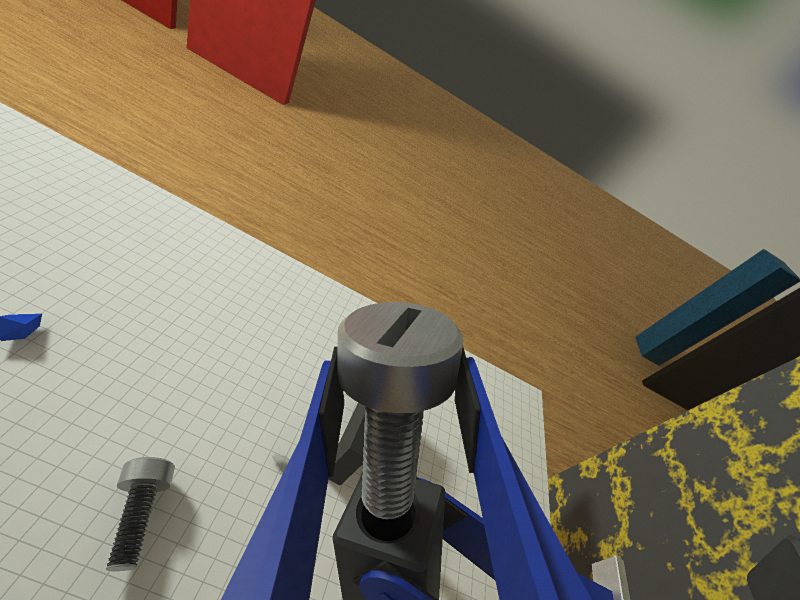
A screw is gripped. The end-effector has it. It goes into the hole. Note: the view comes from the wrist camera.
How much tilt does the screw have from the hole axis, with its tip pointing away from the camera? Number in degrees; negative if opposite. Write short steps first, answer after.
If it were straight, the screw would be seen about 35° from end-on
It's seen about 39° from end-on
Its tail end leans 39 - 35 = 4° away from the camera, so its tip points toward the camera
Answer: -4
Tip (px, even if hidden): (387,496)
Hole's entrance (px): (388,510)
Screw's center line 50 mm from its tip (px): (396,389)
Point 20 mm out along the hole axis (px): (386,475)
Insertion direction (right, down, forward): [0.02, 0.88, 0.47]
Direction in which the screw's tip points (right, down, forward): [-0.07, 0.91, 0.41]
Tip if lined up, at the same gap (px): (387,497)
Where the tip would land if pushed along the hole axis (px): (388,509)
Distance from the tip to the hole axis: 0.3 mm
